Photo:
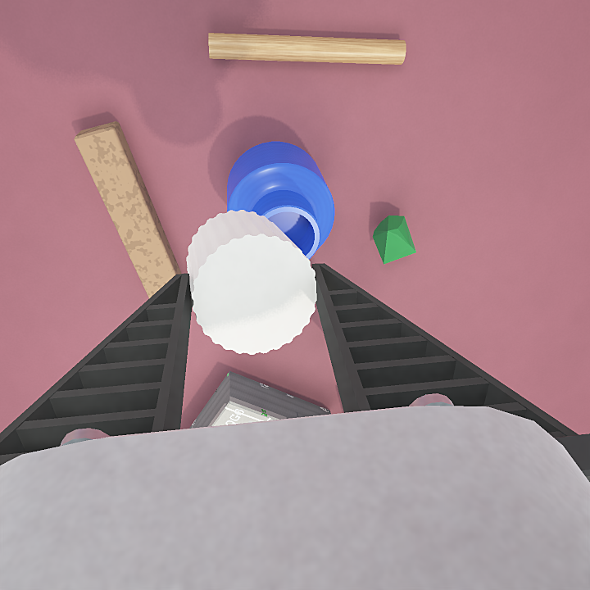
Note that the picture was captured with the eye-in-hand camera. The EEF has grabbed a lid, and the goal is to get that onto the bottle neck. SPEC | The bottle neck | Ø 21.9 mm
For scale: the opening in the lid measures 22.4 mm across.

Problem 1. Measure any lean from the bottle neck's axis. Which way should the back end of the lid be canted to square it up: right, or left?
It should be canted left.

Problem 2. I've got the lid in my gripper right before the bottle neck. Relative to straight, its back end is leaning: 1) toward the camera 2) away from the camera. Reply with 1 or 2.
1

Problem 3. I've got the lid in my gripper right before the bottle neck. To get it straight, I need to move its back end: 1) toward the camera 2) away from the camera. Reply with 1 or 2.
2

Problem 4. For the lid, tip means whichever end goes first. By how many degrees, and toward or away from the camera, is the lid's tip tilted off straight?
11.1 degrees, away from the camera.

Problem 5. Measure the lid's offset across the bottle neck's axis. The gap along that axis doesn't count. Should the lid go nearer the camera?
No

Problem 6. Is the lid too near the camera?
Yes

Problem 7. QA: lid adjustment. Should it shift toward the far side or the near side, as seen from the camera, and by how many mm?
Far side, 7.6 mm

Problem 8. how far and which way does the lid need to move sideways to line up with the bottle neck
14.3 mm right

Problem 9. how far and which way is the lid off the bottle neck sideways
14.3 mm left

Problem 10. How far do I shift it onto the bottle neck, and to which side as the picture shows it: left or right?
14.3 mm to the right
